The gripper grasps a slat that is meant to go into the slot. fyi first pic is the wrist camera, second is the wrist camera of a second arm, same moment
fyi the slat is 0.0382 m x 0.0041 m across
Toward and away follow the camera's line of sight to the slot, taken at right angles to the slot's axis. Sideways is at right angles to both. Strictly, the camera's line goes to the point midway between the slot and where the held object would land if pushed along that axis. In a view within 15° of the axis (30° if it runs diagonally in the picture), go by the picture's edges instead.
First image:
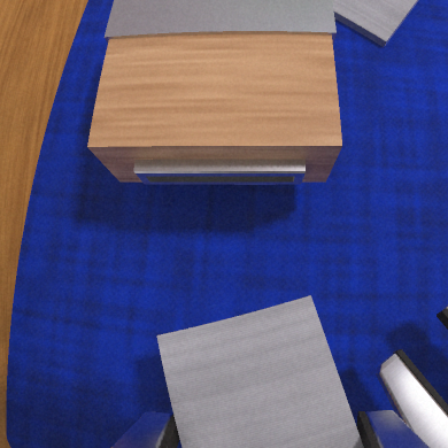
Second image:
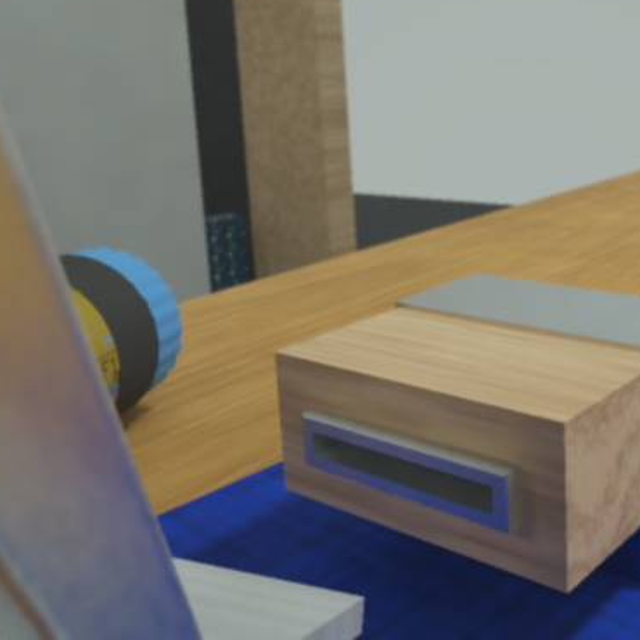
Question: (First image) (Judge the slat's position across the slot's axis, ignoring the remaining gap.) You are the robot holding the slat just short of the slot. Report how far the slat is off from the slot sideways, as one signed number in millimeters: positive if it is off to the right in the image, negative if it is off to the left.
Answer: +4.2 mm
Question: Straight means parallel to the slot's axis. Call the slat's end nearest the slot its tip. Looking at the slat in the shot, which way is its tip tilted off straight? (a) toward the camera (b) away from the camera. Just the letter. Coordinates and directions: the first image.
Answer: b
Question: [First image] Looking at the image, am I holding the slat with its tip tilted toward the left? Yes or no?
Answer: Yes
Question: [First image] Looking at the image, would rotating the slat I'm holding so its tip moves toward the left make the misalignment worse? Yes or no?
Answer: Yes
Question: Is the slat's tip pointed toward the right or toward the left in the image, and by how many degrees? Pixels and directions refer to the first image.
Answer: Toward the left, 14°
